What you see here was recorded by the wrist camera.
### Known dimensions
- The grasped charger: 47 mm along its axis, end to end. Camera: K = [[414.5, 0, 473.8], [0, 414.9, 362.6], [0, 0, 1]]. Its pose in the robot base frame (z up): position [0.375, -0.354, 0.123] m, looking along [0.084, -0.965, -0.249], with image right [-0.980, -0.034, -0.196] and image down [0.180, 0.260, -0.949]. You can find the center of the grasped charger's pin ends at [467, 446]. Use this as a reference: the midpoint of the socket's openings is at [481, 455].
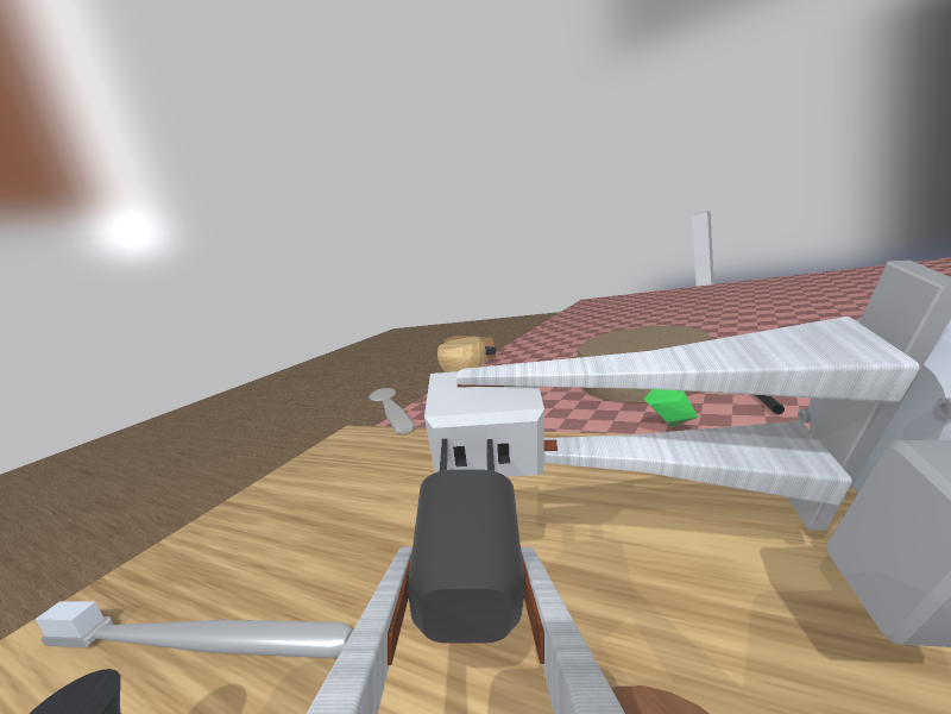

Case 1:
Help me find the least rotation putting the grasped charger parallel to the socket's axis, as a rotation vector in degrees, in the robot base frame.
[0, 0, 0]

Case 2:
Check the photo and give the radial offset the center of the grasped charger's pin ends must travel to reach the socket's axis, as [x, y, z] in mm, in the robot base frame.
[-3.4, -1.3, -4.4]

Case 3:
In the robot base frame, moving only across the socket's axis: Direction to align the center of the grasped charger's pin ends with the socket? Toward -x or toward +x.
-x

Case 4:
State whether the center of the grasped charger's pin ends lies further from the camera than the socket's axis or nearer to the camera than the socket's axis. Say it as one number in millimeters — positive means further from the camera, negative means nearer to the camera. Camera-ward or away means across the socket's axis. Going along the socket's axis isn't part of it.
-3.8

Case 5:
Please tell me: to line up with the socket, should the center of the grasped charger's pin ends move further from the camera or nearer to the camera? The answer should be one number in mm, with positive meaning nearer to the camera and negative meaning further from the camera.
-3.8

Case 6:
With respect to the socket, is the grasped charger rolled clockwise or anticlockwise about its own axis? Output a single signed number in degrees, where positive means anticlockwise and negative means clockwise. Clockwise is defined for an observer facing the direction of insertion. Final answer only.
-5

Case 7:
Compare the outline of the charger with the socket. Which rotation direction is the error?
Clockwise

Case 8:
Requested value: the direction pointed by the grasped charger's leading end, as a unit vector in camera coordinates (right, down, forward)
[-0.01, -0.54, 0.84]

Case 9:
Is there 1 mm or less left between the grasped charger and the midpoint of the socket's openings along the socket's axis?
yes

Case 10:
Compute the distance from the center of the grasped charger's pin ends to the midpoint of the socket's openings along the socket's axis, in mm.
0.2 mm

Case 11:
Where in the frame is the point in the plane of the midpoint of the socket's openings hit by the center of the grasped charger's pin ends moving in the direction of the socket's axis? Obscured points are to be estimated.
[467, 445]
